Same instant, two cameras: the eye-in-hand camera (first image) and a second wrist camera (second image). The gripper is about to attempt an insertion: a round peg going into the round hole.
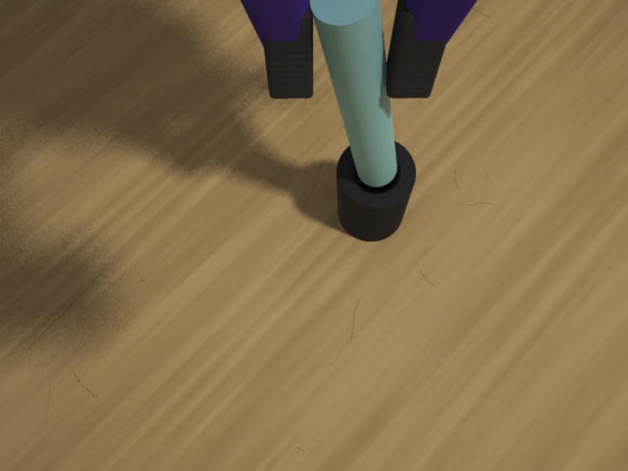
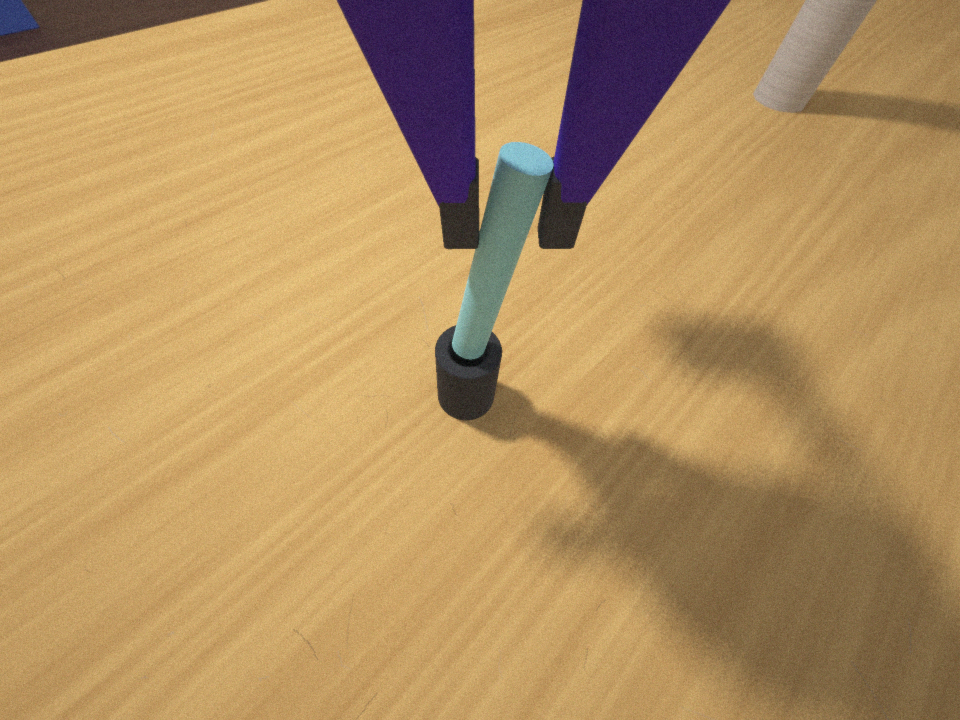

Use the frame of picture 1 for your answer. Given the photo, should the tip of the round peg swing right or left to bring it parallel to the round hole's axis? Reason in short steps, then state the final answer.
Tip at (376, 168)
50 mm back along its center line: (359, 77)
If it were straight, that would be at (390, 74)
The difference has a component of 30.6 px left
At about 4.43 px/mm, that's 30.6 / 4.43 = 6.9 mm
Its back end leans asin(6.9 / 50) = 8° that way, so its tip points right
Answer: Left
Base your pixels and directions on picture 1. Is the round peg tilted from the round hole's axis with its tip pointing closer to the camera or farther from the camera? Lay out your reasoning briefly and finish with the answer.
Tip at (376, 168)
50 mm back along its center line: (359, 77)
If it were straight, that would be at (390, 74)
The difference has a component of 5.1 px closer to the camera
At about 3.81 px/mm, that's 5.1 / 3.81 = 1.3 mm
Its back end leans asin(1.3 / 50) = 1° that way, so its tip points farther from the camera
Answer: Farther
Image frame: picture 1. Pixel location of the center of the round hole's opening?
(376, 171)
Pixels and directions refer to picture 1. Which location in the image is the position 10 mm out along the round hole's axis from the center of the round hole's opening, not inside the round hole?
(378, 157)
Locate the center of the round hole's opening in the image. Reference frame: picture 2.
(468, 349)
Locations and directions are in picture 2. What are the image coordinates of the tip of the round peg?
(468, 345)
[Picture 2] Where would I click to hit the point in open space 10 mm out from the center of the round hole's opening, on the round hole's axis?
(469, 333)
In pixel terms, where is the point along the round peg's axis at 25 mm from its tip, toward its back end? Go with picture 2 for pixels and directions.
(482, 302)
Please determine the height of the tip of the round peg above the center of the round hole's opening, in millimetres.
2.6
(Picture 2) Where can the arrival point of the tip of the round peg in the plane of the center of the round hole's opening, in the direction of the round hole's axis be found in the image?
(468, 348)
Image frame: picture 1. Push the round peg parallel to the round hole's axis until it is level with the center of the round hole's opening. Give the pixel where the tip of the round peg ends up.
(376, 171)
